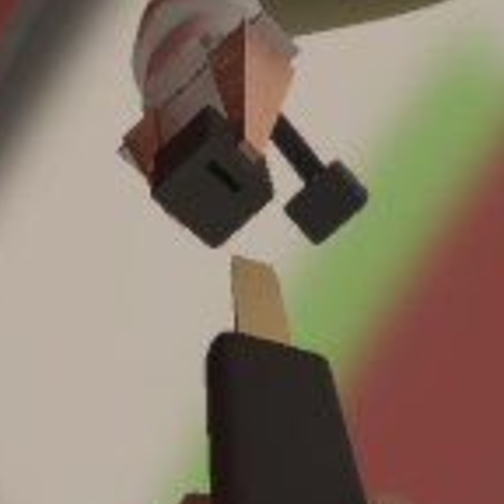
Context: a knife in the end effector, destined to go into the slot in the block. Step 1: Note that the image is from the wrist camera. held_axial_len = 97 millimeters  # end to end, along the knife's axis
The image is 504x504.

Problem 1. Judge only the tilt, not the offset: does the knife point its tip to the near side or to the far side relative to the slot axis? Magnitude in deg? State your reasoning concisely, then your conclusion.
If it were straight, the knife would be seen about 30° from end-on
It's seen about 26° from end-on
Its rear end leans 30 - 26 = 4° to the near side, so its tip points to the far side
=> far side, 4°

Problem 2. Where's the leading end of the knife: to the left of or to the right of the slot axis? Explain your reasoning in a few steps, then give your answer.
Tip at (252, 261), slot at (224, 177)
Gap along the axis ≈ 61.0 mm
Pushed straight in, it lands at (237, 162)
Its miss has a component of 14.8 px right
Scale that way ≈ 3.31 px/mm
Offset = 14.8 / 3.31 = 4.5 mm
=> right

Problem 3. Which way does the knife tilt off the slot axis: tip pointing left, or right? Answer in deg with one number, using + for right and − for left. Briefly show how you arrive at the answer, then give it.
Tip at (252, 261)
50 mm back along its center line: (270, 384)
If it were straight, that would be at (273, 396)
The difference has a component of 1.0 px left
At about 5.55 px/mm, that's 1.0 / 5.55 = 0.2 mm
Its rear end leans asin(0.2 / 50) = 0° that way
=> 0

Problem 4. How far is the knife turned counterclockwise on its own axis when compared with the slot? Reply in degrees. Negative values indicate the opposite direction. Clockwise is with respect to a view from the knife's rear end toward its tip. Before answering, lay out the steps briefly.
Across its tip, its midline runs from (232, 255) to (271, 266)
Matched to the slot, that would run from (237, 247) to (266, 274)
So it's rolled about 26° counterclockwise
=> 26

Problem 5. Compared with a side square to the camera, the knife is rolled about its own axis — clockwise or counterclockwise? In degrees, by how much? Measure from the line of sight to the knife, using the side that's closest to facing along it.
clockwise, 28°

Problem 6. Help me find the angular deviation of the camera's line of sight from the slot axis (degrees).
23°

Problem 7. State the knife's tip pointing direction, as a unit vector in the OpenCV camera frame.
[-0.11, -0.46, 0.88]
